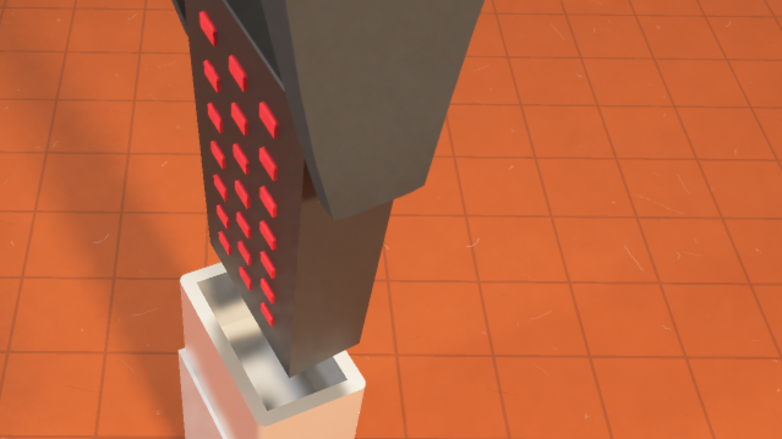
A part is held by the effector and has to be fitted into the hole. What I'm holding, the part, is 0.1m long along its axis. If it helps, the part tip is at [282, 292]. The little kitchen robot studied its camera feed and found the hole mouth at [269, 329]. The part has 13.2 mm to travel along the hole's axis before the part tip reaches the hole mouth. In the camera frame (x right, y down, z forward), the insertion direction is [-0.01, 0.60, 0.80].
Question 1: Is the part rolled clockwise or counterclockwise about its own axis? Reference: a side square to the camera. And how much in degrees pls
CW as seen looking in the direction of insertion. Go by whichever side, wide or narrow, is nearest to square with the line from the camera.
counterclockwise, 31°
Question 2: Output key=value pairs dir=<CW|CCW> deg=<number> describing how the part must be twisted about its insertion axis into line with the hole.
dir=CW deg=3
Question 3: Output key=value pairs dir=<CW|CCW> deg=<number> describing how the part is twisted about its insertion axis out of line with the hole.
dir=CCW deg=3
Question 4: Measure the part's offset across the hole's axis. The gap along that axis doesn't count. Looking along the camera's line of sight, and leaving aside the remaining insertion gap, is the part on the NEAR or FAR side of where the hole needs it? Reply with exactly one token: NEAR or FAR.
FAR
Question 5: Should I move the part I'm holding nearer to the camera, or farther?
I should move it nearer.
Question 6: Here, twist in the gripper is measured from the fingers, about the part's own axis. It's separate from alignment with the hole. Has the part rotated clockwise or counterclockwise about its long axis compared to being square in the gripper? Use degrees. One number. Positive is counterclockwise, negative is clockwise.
2
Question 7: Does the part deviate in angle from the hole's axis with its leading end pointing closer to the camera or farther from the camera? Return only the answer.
farther
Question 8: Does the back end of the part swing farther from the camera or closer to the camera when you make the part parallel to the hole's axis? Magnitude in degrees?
farther, 13°
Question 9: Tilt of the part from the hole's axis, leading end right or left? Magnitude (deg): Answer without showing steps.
right, 1°
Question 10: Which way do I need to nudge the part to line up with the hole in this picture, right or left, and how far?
Left, 3.0 mm
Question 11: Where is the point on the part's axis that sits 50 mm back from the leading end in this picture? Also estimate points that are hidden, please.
[287, 182]
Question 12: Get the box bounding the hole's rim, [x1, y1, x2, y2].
[196, 257, 347, 411]
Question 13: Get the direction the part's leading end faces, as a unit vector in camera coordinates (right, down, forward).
[0.01, 0.41, 0.91]
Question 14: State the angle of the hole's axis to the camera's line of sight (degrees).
37°
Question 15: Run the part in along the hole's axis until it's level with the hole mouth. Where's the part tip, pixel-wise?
[280, 324]
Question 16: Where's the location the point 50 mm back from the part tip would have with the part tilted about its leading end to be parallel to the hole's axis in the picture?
[293, 140]
